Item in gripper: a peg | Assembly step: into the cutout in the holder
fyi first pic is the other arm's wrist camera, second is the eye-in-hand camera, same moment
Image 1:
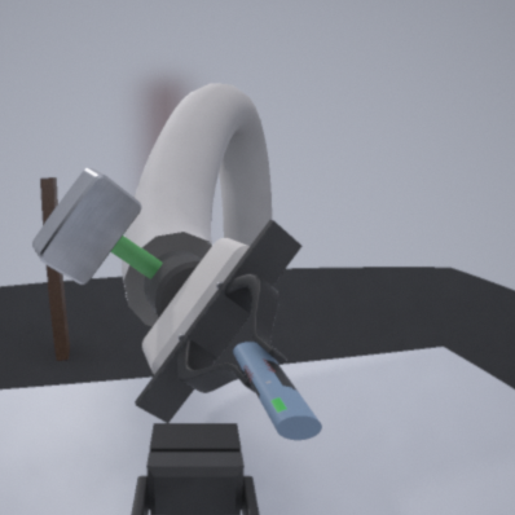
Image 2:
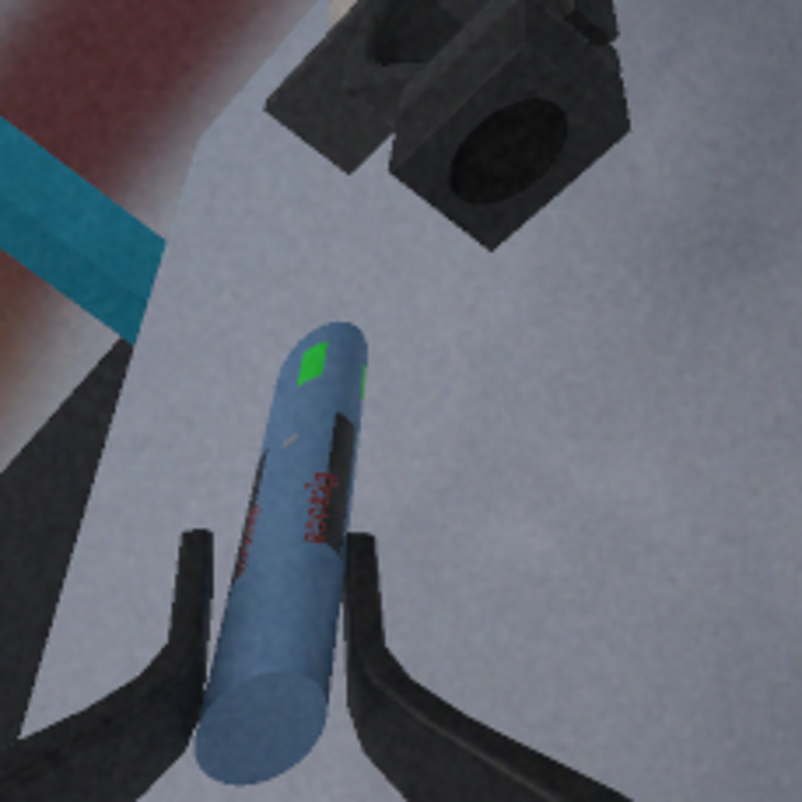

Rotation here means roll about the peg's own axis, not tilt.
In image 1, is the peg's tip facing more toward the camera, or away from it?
Toward
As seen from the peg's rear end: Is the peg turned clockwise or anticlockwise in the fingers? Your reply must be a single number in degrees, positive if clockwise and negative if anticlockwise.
26
